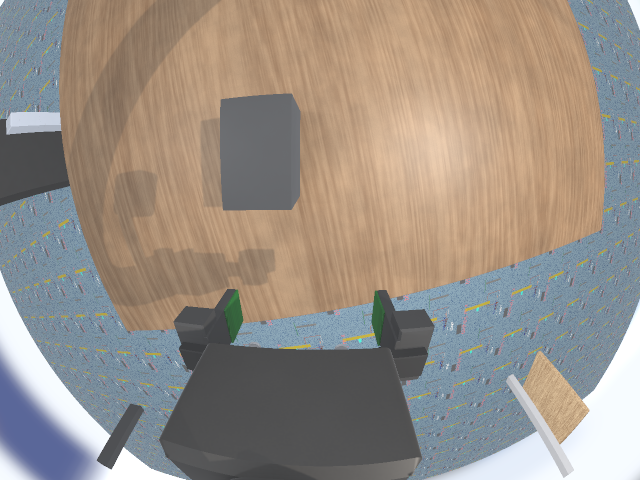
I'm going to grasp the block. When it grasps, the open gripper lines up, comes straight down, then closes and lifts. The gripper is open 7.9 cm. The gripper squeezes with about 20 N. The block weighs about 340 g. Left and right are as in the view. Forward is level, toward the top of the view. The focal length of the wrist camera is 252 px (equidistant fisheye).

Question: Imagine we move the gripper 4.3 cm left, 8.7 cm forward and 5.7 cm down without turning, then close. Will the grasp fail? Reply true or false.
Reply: true

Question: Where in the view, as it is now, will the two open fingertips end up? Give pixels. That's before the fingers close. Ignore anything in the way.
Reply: [201, 160] and [304, 153]
